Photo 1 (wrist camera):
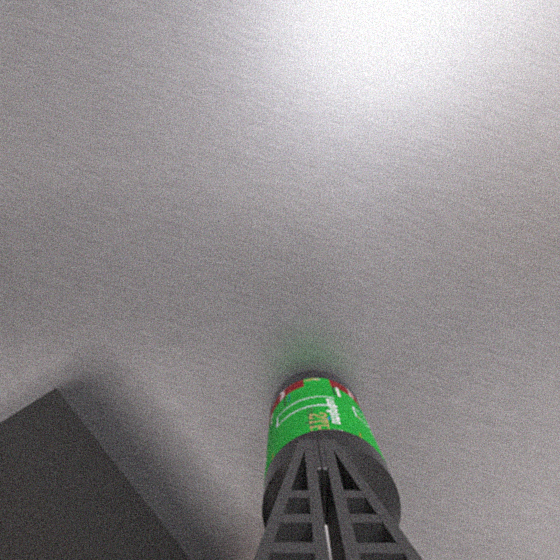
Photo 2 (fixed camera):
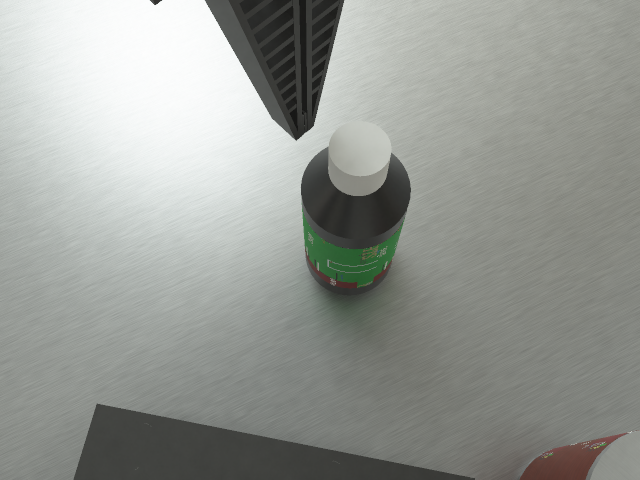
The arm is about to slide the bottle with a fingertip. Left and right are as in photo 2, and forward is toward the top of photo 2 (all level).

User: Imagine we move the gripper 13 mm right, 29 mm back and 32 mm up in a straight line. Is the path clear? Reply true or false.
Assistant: true
